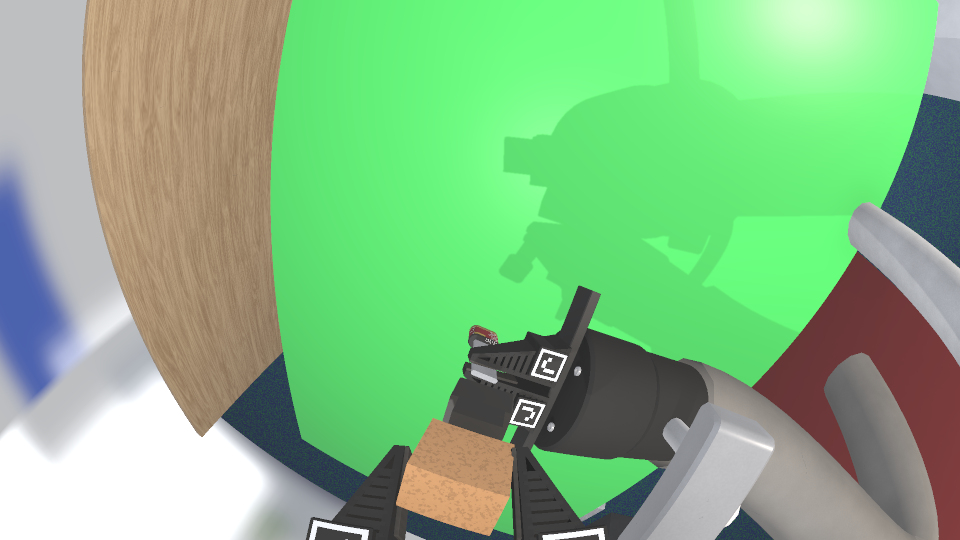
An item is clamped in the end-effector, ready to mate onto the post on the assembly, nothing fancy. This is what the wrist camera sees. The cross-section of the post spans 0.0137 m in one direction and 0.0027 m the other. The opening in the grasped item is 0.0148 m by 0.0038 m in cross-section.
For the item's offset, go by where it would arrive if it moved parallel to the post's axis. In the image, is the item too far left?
Yes
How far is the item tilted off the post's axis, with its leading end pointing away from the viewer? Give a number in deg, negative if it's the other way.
0
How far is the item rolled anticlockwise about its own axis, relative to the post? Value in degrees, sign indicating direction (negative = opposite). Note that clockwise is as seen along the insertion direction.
7
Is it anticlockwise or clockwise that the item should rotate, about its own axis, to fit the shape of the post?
Clockwise
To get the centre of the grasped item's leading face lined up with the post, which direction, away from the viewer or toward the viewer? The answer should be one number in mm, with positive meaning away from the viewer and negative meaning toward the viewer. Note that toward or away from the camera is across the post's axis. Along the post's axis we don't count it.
-2
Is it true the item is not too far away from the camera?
No
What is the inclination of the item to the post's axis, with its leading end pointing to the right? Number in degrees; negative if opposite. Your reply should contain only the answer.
7
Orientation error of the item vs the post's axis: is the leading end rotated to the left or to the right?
Right
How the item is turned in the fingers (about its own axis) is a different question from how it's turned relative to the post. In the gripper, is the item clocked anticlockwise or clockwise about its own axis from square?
Clockwise
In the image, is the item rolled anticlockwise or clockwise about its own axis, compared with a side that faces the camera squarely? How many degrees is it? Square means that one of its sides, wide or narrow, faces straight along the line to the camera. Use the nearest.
Clockwise, 2°
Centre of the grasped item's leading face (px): (482,398)
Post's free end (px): (484,376)
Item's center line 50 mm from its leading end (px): (461,465)
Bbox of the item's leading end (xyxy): [451, 376, 514, 420]
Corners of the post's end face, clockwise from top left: (472,369), (498,379), (495,384), (470,374)
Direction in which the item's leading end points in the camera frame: [0.13, -0.07, 0.99]
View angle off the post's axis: 21°
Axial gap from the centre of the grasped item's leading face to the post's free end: 22 mm
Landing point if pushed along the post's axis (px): (482,380)
